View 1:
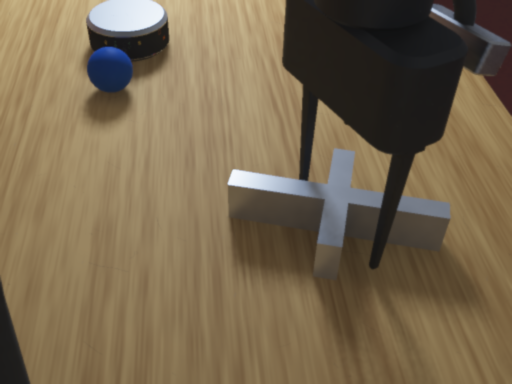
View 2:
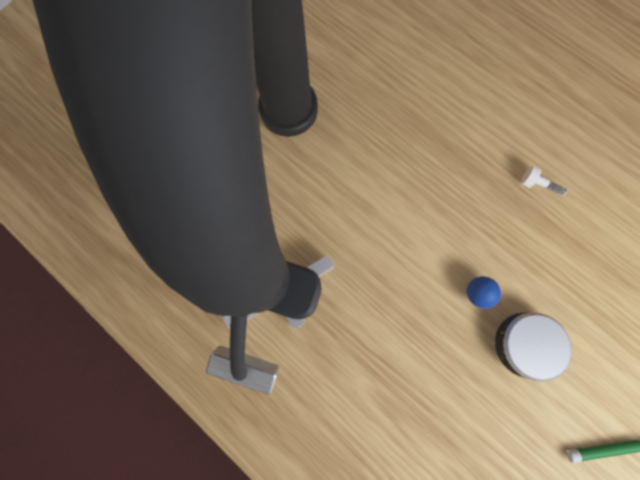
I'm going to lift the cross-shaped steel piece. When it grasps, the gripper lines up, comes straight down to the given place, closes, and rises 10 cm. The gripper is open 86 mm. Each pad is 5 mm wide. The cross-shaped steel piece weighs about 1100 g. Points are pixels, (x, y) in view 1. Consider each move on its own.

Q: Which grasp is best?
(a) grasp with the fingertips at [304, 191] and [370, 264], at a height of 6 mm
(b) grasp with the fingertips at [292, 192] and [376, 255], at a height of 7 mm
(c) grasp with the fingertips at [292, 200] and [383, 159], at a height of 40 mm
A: (a)

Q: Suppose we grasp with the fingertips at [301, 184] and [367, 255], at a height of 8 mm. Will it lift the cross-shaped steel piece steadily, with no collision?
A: Yes.

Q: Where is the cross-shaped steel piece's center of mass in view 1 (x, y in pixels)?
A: [335, 210]
